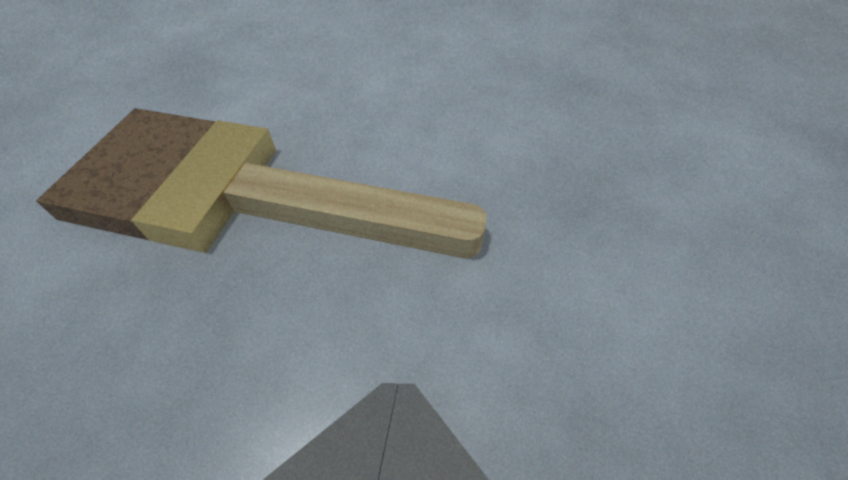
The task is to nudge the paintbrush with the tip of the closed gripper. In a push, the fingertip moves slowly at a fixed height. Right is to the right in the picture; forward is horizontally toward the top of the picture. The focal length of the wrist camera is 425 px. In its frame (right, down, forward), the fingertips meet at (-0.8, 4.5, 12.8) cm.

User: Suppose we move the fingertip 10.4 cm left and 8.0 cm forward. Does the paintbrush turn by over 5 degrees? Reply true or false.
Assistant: true

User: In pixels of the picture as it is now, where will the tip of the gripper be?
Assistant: (155, 196)

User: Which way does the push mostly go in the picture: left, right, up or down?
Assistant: left

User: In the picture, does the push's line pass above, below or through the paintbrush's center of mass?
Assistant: Below it

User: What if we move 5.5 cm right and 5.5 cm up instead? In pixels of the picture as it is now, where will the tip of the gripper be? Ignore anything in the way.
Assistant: (665, 300)

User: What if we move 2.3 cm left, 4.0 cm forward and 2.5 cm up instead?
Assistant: (323, 233)
